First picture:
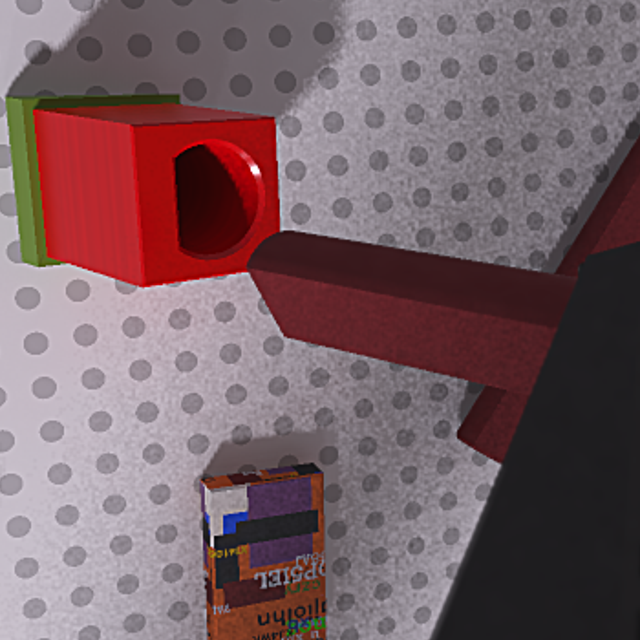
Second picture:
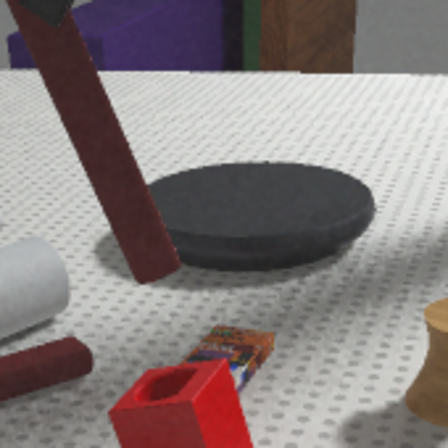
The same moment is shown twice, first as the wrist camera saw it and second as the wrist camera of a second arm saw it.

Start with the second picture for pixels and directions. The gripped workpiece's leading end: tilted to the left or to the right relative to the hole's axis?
right
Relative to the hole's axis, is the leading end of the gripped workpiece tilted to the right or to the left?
right
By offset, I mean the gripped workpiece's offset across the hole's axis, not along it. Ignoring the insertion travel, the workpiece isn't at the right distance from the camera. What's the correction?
Bring it closer to the camera.
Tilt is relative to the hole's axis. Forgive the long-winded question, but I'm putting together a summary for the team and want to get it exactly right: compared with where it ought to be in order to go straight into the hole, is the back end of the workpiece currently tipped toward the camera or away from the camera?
Away
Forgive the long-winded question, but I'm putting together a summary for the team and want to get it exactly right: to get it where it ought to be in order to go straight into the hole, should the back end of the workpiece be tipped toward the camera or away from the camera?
Toward
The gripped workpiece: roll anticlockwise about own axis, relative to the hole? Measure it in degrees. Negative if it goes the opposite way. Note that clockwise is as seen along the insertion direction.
29
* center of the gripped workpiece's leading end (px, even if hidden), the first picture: (283, 283)
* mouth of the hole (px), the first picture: (211, 200)
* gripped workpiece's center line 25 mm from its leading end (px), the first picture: (397, 306)
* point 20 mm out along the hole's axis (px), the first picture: (276, 214)
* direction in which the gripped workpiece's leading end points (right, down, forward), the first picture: [-0.81, -0.16, 0.56]
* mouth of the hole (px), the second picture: (167, 384)
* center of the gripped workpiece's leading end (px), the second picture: (164, 271)
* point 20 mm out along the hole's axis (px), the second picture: (145, 319)
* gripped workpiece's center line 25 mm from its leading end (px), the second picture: (125, 183)
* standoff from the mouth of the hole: 0.0293 m
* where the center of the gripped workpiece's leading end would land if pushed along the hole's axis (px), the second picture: (195, 367)
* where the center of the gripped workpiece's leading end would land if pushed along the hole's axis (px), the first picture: (187, 256)
